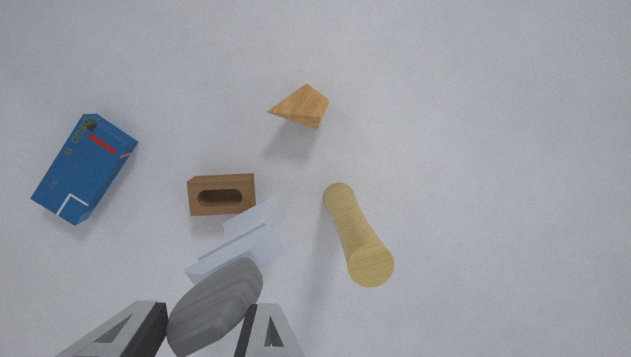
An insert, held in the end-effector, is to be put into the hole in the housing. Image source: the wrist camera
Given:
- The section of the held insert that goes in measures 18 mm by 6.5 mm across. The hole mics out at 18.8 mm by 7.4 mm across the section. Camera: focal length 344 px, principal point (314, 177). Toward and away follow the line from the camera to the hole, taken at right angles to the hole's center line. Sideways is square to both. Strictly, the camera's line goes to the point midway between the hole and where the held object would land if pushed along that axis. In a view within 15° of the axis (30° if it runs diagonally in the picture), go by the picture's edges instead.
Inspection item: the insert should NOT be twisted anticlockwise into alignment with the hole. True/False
True

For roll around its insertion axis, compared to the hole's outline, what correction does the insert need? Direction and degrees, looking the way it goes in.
Clockwise 27°

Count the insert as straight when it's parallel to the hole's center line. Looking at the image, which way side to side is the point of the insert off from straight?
Right

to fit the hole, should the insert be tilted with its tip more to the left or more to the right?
left

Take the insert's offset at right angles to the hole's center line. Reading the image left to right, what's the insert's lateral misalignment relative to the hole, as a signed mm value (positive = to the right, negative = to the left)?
+17 mm

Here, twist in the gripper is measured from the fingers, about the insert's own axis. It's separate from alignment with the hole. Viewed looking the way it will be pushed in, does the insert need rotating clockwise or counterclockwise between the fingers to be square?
clockwise

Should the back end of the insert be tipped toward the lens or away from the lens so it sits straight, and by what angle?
Toward the lens, 3°

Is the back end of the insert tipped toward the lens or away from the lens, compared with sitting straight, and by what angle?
Away from the lens, 3°

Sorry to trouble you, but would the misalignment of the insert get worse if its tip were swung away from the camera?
No
